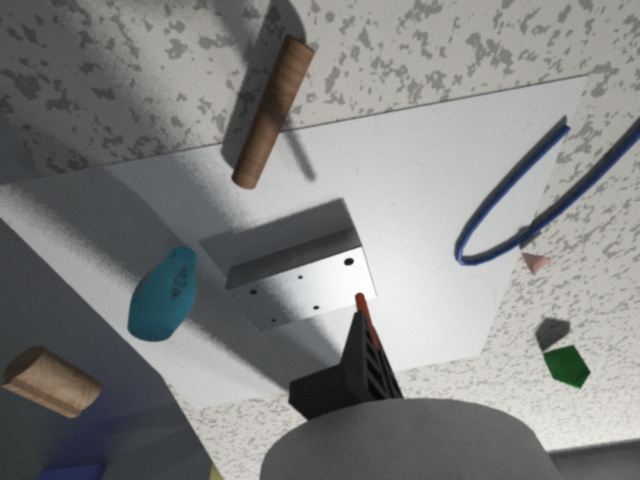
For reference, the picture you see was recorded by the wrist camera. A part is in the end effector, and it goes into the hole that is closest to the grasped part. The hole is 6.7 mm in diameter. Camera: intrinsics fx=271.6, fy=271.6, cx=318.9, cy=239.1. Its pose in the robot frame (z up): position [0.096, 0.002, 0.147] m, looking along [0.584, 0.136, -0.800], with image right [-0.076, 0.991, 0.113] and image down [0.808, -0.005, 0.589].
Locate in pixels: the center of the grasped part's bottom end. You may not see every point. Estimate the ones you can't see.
(359, 295)
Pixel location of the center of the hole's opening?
(349, 261)
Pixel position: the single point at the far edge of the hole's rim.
(350, 265)
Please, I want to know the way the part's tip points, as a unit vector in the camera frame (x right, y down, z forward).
[0.00, -0.38, 0.92]
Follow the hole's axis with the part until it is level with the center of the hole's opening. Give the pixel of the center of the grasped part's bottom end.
(350, 266)
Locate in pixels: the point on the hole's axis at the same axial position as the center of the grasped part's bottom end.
(358, 291)
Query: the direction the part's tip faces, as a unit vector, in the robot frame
[0.23, 0.13, -0.96]
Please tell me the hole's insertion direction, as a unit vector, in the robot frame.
[0.00, 0.00, -1.00]
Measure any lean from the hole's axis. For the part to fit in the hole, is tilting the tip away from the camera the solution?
No
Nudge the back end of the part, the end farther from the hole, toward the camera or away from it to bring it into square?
Away from it
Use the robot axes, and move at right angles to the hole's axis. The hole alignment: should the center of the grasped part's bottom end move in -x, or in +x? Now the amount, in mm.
-x, 3.9 mm
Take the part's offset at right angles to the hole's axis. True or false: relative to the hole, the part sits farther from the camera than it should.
True
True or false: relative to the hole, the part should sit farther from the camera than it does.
False
